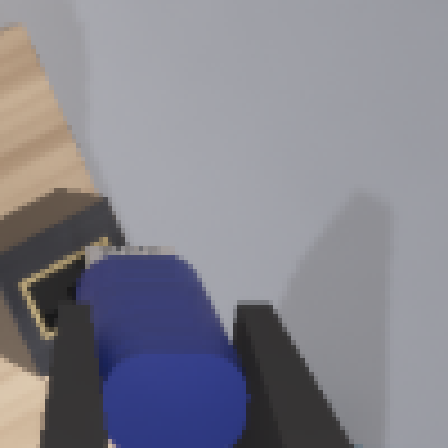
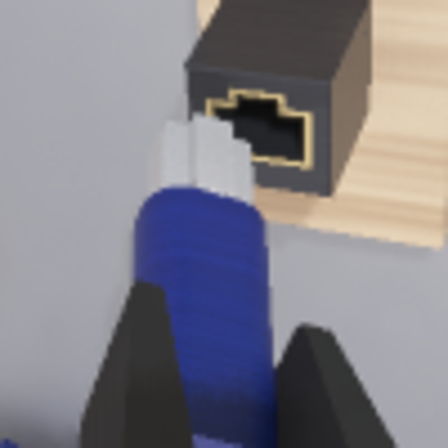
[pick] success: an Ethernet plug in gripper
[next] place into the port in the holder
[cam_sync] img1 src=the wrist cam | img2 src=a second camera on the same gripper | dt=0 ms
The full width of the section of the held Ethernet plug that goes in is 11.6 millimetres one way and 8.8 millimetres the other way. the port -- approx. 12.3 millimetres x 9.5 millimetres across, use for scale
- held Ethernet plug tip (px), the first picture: (128, 269)
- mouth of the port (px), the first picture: (75, 288)
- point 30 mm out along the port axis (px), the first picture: (164, 320)
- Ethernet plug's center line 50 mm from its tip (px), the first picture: (169, 393)
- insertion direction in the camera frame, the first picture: [-0.30, -0.14, 0.94]
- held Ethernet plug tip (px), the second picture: (198, 149)
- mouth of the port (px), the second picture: (258, 133)
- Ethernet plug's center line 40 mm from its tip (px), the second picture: (201, 376)
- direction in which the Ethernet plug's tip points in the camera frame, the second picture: [0.07, -0.70, 0.71]
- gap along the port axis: 4.6 mm
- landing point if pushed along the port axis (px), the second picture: (210, 128)
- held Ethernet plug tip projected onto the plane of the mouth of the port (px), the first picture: (115, 265)
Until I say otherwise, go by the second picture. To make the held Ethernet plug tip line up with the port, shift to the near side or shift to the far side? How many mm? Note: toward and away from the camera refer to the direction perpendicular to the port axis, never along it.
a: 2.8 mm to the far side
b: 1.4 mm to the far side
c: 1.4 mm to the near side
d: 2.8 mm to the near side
d
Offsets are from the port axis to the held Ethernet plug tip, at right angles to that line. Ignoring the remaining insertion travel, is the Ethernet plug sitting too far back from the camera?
Yes.
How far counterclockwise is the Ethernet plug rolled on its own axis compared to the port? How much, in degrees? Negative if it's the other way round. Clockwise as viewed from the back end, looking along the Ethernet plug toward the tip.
-24
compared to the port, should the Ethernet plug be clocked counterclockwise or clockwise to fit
counterclockwise
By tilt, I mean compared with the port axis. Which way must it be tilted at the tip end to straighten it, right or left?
right
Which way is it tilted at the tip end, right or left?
left
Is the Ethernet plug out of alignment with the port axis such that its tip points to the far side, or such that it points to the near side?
far side
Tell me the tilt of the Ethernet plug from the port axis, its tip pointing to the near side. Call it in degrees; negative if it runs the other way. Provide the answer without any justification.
-8
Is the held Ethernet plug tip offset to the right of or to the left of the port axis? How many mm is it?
left, 5.9 mm
